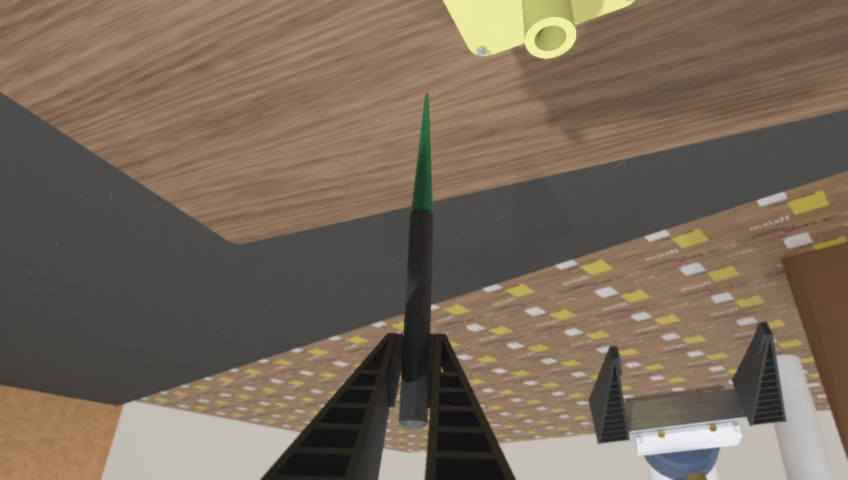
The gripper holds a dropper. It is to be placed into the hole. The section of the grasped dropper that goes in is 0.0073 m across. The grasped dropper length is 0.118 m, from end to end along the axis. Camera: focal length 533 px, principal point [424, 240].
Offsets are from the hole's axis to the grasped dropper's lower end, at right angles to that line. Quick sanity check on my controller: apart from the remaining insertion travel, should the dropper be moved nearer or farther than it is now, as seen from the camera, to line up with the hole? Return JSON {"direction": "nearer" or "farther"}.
{"direction": "nearer"}
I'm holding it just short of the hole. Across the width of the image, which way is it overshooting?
To the left.
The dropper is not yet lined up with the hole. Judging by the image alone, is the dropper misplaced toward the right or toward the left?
Toward the left
